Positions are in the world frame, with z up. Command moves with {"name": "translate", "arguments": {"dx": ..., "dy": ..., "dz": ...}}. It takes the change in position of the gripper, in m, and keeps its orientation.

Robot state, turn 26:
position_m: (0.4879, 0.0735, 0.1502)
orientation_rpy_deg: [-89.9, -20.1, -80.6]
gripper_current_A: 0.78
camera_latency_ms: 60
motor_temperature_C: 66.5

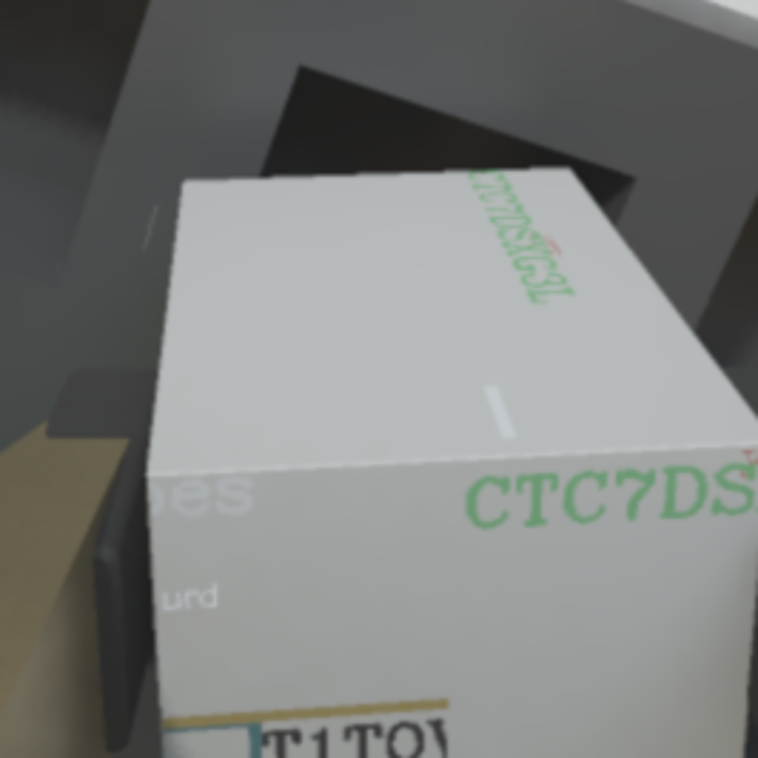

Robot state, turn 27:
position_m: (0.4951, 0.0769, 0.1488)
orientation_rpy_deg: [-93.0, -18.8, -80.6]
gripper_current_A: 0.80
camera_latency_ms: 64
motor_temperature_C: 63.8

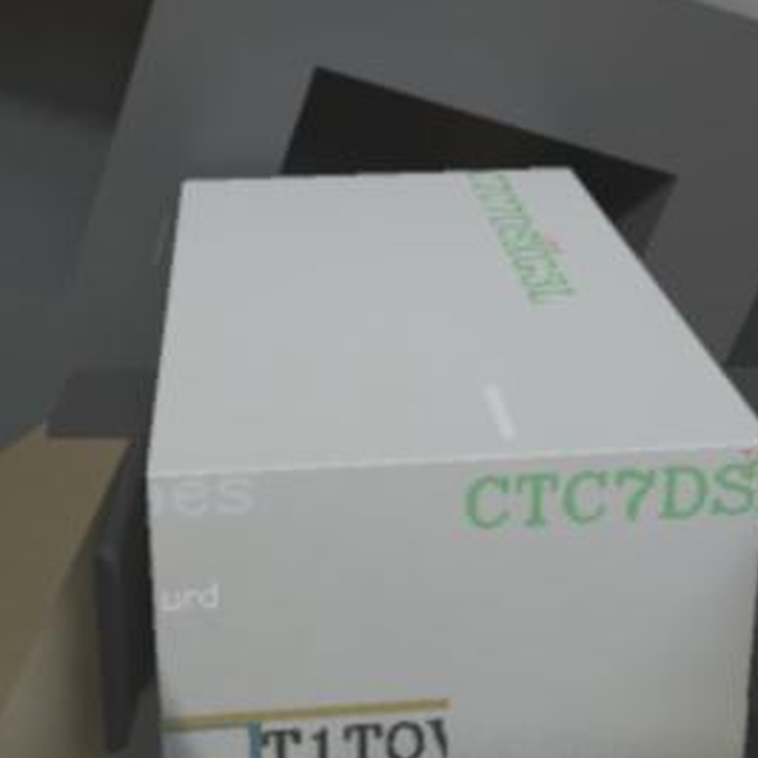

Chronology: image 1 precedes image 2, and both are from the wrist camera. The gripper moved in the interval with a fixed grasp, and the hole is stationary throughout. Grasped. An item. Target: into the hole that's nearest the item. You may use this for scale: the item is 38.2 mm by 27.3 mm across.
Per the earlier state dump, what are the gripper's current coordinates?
(0.4951, 0.0769, 0.1488)
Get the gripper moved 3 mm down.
{"name": "translate", "arguments": {"dx": 0.0000, "dy": 0.0000, "dz": -0.0030}}
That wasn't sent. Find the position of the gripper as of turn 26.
(0.4879, 0.0735, 0.1502)
